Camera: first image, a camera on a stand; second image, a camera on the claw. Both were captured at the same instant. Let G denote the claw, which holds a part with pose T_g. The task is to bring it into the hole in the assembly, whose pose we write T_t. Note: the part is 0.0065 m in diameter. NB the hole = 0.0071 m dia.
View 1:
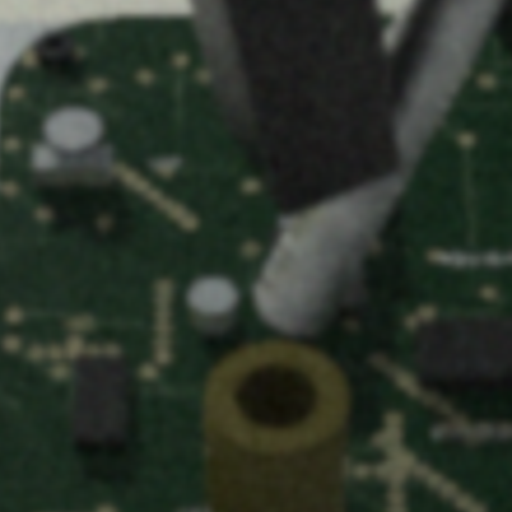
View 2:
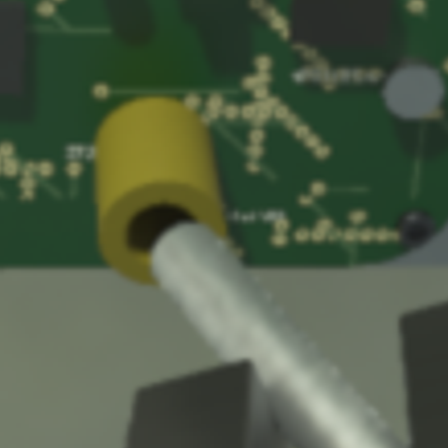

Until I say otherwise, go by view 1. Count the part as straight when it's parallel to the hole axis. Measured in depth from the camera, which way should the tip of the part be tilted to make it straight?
Away from the camera
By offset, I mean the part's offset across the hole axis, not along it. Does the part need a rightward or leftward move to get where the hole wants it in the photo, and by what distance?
Leftward, 1.3 mm
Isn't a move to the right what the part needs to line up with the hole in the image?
No
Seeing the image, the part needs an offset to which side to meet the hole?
The left
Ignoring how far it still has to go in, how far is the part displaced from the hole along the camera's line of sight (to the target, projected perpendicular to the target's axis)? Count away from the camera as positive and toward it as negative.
+3.1 mm
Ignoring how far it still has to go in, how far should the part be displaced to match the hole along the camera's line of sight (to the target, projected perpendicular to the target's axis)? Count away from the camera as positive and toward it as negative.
-3.1 mm
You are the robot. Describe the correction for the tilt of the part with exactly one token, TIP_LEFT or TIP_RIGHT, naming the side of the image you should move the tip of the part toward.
TIP_RIGHT
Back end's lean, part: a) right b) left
a
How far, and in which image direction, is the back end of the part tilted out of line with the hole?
20° to the right
